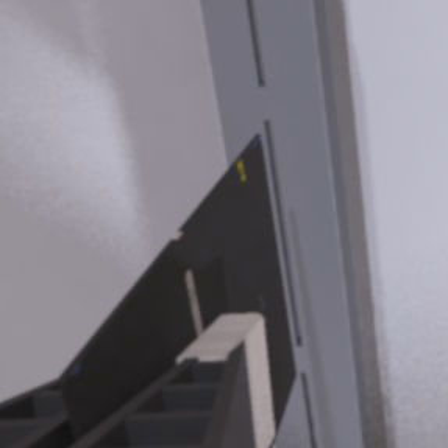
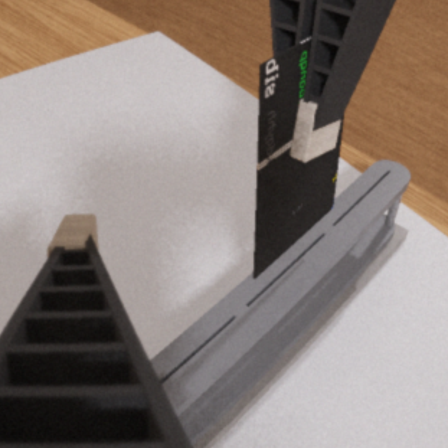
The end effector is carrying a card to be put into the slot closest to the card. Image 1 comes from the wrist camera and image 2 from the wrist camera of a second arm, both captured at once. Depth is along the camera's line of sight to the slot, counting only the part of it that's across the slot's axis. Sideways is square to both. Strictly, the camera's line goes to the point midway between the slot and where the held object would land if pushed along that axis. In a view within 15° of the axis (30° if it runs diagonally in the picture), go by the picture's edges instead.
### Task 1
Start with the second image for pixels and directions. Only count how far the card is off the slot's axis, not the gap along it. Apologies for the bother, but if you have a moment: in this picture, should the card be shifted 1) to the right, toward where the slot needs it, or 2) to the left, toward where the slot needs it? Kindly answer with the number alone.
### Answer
2

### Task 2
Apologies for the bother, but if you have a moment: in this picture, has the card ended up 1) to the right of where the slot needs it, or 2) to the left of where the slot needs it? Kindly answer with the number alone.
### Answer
1

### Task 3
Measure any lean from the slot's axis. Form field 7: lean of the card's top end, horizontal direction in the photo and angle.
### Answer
Left, 4°

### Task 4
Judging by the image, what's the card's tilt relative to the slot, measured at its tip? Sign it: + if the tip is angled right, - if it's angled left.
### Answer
4°

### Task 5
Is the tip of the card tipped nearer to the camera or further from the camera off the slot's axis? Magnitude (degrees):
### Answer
Nearer, 2 deg

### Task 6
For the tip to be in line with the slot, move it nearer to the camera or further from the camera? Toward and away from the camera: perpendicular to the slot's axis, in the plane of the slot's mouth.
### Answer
Nearer

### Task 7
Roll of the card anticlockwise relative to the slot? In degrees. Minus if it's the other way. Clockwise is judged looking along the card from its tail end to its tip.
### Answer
0
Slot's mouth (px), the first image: [284, 241]
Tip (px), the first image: [278, 262]
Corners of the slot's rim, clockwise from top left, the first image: [264, 125], [270, 125], [301, 344], [296, 344]
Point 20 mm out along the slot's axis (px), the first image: [272, 280]
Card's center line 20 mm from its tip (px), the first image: [256, 307]
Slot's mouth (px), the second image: [288, 267]
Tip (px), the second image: [295, 241]
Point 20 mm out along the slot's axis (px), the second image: [294, 231]
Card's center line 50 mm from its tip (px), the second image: [305, 132]
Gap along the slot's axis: 14 mm
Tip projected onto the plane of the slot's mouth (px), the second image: [291, 266]
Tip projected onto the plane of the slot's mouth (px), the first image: [286, 236]
